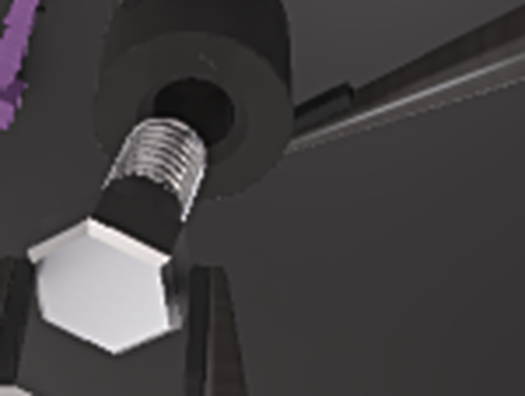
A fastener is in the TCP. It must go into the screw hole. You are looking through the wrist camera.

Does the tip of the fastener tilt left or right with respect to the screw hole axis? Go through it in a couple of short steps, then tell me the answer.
Tip at (167, 150)
30 mm back along its center line: (109, 277)
If it were straight, that would be at (156, 284)
The difference has a component of 47.6 px left
At about 7.87 px/mm, that's 47.6 / 7.87 = 6.0 mm
Its back end leans asin(6.0 / 30) = 12° that way, so its tip points right
Final answer: right
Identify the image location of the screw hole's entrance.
(191, 122)
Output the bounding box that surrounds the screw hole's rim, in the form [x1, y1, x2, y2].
[149, 85, 234, 157]
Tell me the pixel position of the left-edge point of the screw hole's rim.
(149, 119)
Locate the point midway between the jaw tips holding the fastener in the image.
(112, 271)
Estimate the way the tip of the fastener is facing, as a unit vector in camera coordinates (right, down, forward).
[0.26, -0.60, 0.75]
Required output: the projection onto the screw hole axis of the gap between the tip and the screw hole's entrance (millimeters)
7.9 mm
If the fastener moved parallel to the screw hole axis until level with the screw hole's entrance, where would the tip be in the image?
(170, 120)
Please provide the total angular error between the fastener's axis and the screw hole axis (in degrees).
12 deg
